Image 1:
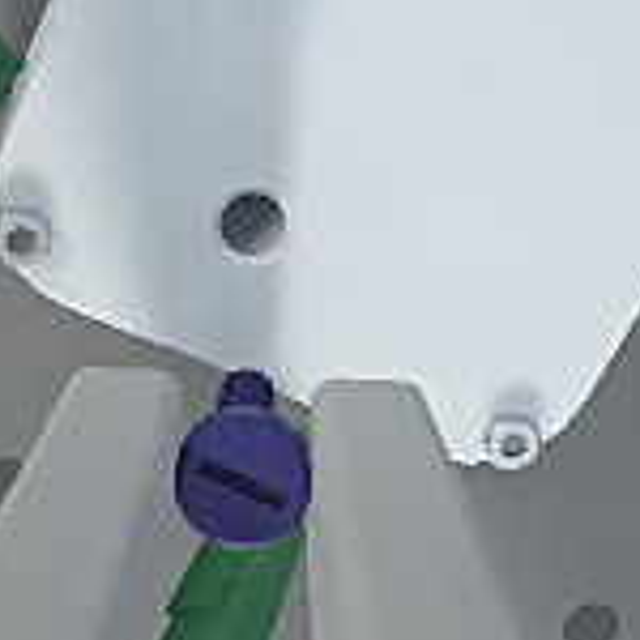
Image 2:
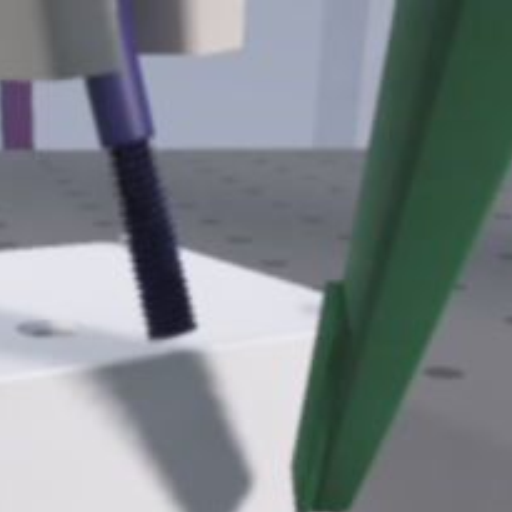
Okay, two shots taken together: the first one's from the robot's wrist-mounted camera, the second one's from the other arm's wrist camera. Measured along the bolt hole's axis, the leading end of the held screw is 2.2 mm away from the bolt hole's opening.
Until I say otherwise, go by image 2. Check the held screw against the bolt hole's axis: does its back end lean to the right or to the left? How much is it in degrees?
left, 14 degrees
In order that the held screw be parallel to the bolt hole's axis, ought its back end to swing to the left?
no
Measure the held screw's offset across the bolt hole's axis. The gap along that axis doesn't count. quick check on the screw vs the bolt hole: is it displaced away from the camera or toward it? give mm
toward the camera, 11.1 mm
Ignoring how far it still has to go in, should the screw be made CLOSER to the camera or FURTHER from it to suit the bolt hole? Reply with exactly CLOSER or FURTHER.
FURTHER
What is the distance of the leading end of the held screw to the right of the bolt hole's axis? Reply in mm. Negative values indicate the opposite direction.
13.9
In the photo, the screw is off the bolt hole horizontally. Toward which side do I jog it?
The left side
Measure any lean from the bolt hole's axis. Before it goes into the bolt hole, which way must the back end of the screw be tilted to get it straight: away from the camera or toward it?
The back end must be tilted 5° toward the camera.
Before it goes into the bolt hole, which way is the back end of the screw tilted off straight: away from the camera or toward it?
The back end is tilted 5° away from the camera.
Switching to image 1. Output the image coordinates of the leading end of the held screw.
(247, 394)
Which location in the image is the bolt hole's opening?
(253, 227)
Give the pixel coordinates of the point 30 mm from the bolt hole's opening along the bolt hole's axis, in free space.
(278, 348)
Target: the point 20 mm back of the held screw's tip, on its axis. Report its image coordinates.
(245, 435)
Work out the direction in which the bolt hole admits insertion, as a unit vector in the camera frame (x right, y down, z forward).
[-0.07, -0.42, 0.90]
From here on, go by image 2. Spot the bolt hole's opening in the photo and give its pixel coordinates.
(51, 328)
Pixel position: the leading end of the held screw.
(173, 334)
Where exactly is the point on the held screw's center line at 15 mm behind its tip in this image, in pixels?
(139, 191)
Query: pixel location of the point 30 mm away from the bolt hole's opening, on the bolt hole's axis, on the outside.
(42, 44)
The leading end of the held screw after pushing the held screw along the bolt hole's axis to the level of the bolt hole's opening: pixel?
(172, 354)
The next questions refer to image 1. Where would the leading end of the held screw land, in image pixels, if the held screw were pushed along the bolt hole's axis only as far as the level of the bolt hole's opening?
(245, 385)
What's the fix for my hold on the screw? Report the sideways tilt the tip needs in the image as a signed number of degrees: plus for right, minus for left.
-2°
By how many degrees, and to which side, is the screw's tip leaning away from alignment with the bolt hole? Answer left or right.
2 degrees, right
